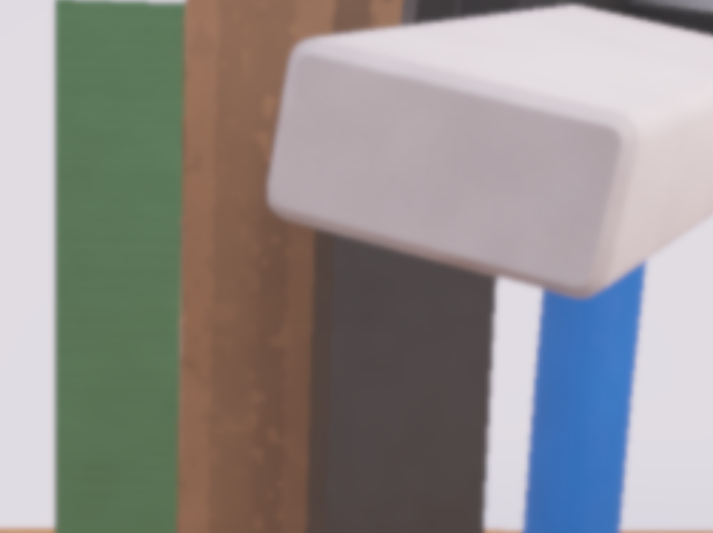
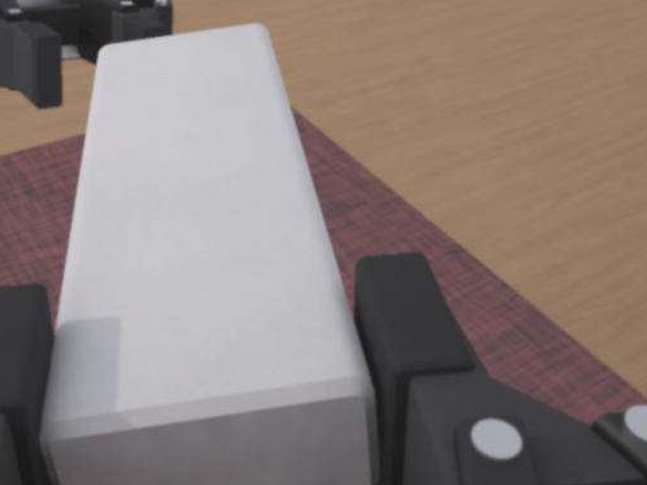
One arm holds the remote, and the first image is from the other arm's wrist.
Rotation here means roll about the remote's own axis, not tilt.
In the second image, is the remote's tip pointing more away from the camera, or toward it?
Away
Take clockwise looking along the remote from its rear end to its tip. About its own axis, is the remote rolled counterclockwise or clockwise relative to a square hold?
Counterclockwise
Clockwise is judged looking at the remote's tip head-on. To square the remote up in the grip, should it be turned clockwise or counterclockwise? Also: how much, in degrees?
Counterclockwise, 4.7 deg
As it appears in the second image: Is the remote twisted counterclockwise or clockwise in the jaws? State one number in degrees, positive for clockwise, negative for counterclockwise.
-4.7
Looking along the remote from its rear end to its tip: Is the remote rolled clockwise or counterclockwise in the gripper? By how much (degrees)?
Counterclockwise, 4.7 deg
